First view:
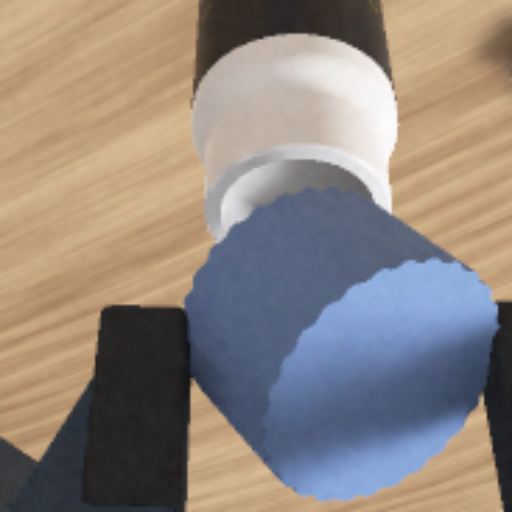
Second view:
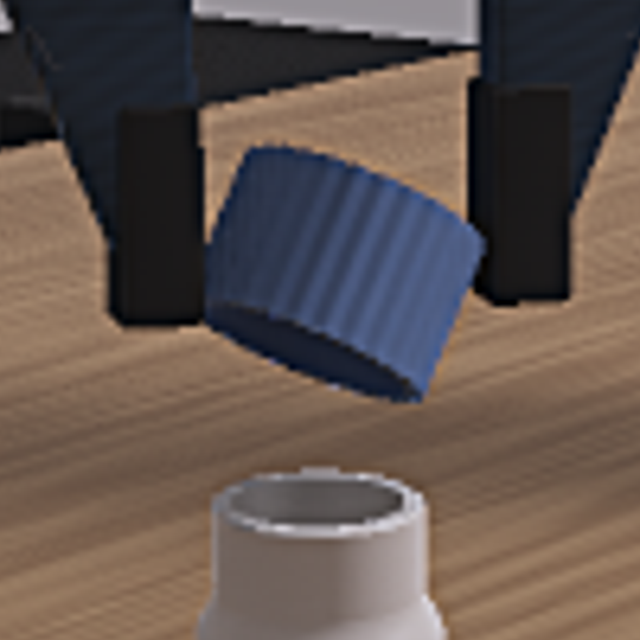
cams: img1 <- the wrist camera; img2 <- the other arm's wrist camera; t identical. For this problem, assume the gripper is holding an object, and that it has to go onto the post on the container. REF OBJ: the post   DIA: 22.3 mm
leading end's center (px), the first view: (296, 303)
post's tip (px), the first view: (297, 214)
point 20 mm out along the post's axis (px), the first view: (302, 351)
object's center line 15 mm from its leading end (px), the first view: (375, 374)
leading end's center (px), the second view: (301, 350)
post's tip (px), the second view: (317, 500)
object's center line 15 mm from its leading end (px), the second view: (355, 220)
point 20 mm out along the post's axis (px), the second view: (314, 315)
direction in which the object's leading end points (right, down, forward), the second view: [-0.39, 0.91, -0.14]
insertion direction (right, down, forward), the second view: [0.04, 0.96, 0.26]
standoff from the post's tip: 15.6 mm
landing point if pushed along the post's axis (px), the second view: (303, 493)
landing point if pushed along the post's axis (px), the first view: (292, 197)
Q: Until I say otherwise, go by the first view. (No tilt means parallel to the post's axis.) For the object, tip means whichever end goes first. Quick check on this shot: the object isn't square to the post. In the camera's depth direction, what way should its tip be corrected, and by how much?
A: Toward the camera, 18°
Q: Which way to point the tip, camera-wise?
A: Toward the camera.
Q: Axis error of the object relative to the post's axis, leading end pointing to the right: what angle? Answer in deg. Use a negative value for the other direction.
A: -30
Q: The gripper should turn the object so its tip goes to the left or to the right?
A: So the tip goes to the right.
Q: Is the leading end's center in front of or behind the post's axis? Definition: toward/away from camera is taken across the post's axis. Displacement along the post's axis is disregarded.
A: in front
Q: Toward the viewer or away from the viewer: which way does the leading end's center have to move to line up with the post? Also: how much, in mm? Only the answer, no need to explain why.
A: away, 2.8 mm
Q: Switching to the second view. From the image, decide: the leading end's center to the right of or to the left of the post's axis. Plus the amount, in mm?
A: left, 1.4 mm
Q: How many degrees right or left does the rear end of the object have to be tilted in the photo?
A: 23° left.
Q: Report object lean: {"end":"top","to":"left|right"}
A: {"end":"top","to":"right"}
